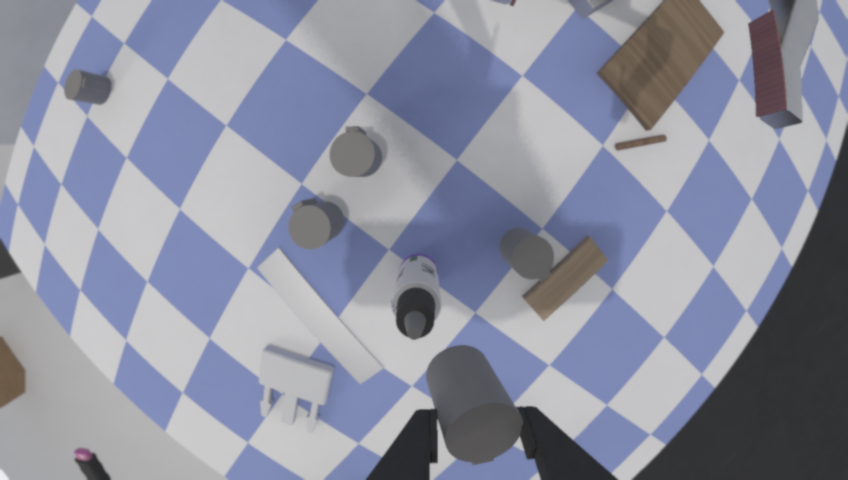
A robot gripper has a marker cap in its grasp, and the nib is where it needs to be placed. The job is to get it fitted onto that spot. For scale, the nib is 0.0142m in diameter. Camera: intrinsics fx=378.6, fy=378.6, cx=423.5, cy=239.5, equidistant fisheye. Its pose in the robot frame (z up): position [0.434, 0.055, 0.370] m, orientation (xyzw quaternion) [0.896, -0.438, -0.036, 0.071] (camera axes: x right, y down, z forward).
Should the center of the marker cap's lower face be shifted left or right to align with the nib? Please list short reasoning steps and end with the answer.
Leading end at (457, 372), nib at (414, 333)
Gap along the axis ≈ 6.5 mm
Pushed straight on, it lands at (455, 362)
Its miss has a component of 39.8 px right
Scale that way ≈ 3.27 px/mm
Offset = 39.8 / 3.27 = 12.2 mm
=> left

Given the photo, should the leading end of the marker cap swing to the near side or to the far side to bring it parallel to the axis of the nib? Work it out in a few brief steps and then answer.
If it were straight, the marker cap would be seen about 30° from end-on
It's seen about 35° from end-on
Its back end leans 35 - 30 = 5° to the far side, so its leading end points to the near side
=> far side

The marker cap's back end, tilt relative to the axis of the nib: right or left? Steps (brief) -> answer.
Leading end at (457, 372)
20 mm back along its center line: (475, 413)
If it were straight, that would be at (463, 410)
The difference has a component of 11.8 px right
At about 3.99 px/mm, that's 11.8 / 3.99 = 3.0 mm
Its back end leans asin(3.0 / 20) = 9° that way, so its leading end points left
=> right

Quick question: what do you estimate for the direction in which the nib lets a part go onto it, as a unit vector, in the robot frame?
[0.00, 0.00, -1.00]

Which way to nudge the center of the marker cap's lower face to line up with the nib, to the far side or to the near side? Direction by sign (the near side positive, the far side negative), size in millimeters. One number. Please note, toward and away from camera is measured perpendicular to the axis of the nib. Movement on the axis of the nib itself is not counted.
10.8

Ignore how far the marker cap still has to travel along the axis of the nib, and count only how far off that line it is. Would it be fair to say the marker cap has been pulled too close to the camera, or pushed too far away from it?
pushed

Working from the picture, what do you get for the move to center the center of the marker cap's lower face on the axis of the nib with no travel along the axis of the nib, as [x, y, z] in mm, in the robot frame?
[0.0, 16.3, 0.0]

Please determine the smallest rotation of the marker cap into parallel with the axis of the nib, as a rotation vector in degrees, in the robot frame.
[-9, -3, 0]

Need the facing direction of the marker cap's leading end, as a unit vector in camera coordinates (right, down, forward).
[-0.15, -0.21, 0.97]

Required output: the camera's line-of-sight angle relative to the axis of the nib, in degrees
23

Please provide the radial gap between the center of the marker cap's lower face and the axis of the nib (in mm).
16.3
